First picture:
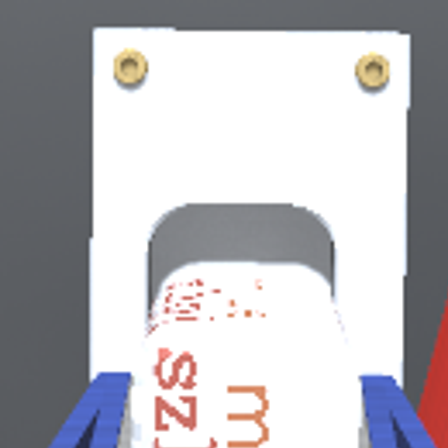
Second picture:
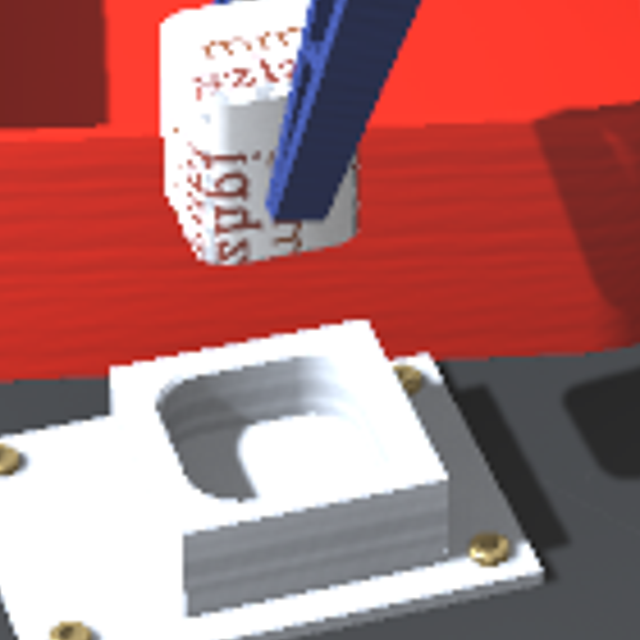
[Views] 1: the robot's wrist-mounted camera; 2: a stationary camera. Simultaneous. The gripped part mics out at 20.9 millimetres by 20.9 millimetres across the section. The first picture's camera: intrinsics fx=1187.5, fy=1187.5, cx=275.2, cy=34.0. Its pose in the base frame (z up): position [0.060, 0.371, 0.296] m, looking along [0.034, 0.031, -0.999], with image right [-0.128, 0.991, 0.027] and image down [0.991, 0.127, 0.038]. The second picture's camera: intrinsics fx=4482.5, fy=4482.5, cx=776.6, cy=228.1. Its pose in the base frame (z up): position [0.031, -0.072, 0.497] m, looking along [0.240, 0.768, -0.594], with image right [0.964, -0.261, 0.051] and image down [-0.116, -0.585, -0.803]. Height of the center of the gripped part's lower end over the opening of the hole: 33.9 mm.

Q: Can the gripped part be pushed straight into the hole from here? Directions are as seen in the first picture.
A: Yes. It's lined up and straight, so guide it straight in.
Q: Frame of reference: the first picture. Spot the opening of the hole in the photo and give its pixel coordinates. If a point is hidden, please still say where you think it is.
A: [241, 302]
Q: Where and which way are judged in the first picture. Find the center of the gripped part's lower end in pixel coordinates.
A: [243, 369]
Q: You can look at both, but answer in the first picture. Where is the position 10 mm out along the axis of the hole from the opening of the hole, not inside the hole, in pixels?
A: [240, 322]
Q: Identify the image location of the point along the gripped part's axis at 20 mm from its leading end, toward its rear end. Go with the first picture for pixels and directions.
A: [245, 436]
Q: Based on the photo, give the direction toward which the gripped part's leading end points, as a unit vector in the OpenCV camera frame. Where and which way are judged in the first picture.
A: [-0.04, -0.04, 1.00]
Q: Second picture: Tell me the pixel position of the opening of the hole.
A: [277, 423]
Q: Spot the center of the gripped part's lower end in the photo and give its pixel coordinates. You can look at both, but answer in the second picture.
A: [261, 212]
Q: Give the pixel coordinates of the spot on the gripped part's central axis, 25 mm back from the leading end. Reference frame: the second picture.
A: [257, 45]
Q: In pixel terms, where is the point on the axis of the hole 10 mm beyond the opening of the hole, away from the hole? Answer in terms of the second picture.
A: [275, 362]
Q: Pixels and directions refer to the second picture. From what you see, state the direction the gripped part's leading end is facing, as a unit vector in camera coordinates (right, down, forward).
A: [-0.05, 0.81, 0.59]
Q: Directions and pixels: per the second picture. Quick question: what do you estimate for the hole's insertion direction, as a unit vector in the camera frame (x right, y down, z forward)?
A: [-0.05, 0.80, 0.59]
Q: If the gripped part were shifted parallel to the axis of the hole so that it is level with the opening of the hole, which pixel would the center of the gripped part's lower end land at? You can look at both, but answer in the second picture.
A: [266, 423]
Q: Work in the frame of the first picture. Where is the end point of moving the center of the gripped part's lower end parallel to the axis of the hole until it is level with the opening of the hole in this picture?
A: [243, 293]
